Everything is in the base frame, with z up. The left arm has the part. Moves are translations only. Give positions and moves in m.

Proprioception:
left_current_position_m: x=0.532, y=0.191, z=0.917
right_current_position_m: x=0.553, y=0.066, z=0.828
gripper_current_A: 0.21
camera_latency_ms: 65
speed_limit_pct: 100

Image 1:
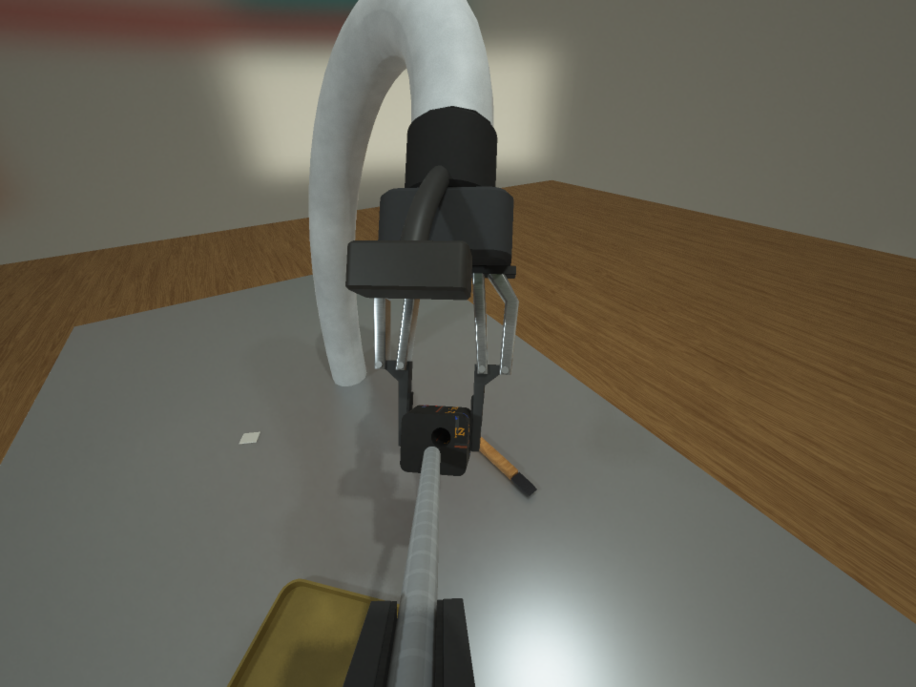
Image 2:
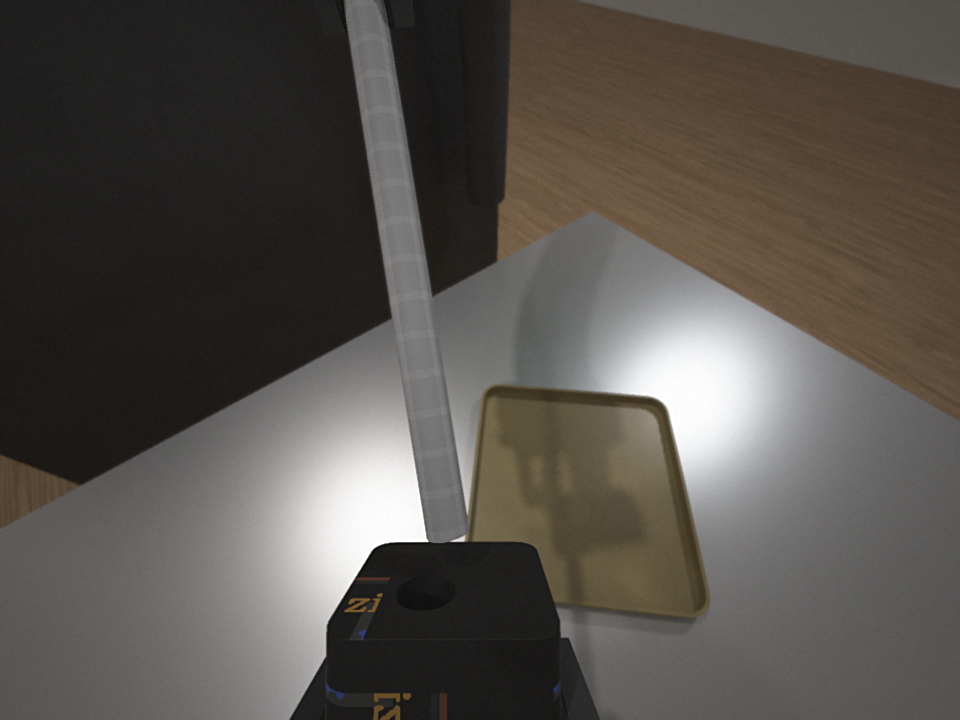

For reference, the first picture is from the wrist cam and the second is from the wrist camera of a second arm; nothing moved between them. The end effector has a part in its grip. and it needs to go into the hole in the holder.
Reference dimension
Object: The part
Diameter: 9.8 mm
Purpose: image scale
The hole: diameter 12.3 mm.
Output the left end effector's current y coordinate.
0.191 m
